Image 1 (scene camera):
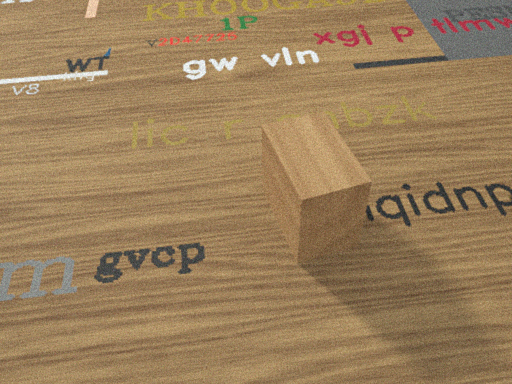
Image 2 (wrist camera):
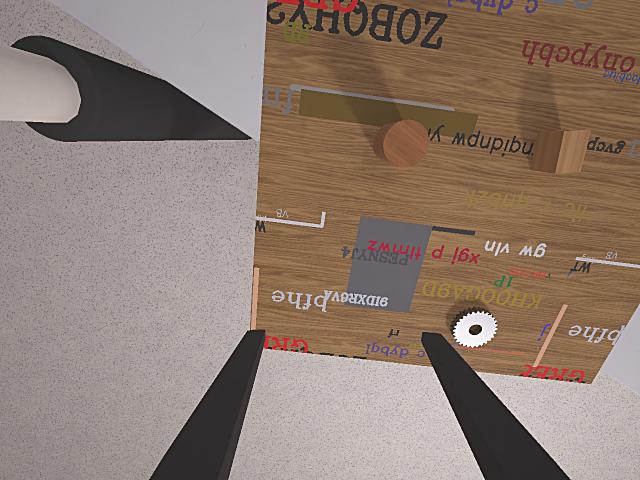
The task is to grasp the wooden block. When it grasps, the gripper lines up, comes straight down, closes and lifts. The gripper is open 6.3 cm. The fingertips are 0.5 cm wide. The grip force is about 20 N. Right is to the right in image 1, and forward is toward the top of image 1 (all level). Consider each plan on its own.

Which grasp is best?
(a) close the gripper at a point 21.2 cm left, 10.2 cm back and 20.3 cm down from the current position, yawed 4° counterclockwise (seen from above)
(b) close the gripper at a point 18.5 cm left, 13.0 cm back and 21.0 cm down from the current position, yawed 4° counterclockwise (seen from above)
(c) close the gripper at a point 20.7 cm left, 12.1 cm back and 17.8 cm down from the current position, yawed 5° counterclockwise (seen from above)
(a)

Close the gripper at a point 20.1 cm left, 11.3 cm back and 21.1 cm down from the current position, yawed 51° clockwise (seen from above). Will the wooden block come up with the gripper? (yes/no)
no

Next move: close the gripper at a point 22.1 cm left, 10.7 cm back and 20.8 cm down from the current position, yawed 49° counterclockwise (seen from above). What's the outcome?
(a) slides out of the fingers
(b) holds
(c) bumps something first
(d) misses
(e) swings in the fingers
a

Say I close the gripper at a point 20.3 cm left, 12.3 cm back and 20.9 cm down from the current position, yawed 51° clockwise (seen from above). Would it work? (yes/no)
yes

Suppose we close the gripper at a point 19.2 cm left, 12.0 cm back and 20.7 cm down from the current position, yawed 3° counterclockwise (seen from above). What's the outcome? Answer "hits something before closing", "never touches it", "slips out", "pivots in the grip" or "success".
success

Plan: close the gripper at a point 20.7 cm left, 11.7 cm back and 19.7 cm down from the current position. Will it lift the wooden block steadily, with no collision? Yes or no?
Yes
